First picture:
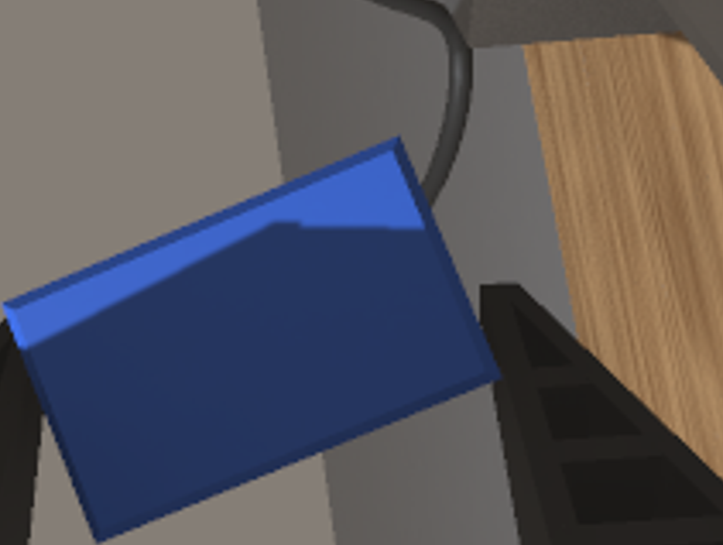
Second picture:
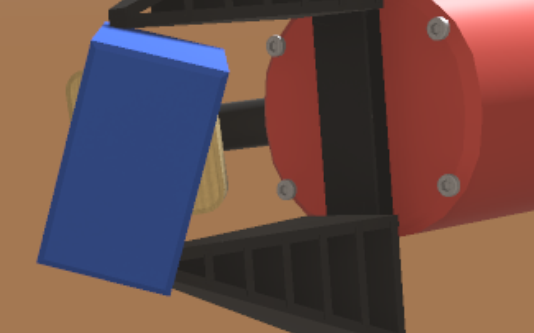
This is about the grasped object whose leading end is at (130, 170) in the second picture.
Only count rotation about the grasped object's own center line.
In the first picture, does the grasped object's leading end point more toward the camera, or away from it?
Away
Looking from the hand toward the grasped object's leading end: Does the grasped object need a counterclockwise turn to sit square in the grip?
No
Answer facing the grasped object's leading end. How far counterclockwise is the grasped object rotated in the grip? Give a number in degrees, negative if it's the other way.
-19
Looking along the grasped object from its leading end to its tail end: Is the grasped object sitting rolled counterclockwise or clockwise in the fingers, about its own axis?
Clockwise
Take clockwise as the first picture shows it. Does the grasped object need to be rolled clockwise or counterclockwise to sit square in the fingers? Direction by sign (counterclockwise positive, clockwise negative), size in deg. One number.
-19
